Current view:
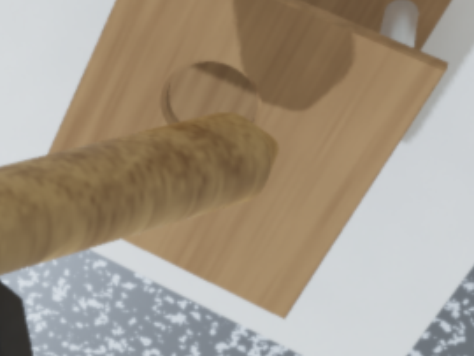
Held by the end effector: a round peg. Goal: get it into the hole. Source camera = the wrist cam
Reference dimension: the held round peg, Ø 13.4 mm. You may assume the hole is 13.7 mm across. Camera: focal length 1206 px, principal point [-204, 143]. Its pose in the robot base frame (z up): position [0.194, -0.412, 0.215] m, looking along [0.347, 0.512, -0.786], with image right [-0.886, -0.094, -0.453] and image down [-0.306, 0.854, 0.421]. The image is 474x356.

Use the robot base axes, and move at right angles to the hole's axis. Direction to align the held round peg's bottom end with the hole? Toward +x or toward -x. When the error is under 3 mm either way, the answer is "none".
+x
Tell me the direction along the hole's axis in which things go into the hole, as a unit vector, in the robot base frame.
[0.00, 0.00, -1.00]
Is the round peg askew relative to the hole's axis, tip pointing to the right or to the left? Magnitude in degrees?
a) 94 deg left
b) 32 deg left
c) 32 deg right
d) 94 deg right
c
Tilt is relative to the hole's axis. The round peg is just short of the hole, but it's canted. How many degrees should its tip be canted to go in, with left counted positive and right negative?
+32°
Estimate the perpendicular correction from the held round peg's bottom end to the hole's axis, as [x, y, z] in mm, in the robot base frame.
[9.9, -0.5, 0.0]
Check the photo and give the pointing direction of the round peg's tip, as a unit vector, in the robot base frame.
[-0.53, 0.02, -0.85]
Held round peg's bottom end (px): [267, 147]
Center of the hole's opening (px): [210, 104]
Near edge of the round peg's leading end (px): [272, 136]
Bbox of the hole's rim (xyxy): [165, 63, 257, 144]
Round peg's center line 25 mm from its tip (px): [146, 180]
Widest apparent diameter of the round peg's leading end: 26 px
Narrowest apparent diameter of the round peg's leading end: 21 px
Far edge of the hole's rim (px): [196, 141]
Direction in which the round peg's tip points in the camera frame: [0.85, -0.18, 0.49]
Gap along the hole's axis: 0.0074 m
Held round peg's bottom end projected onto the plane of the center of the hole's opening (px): [274, 126]
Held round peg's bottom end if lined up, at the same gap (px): [201, 123]
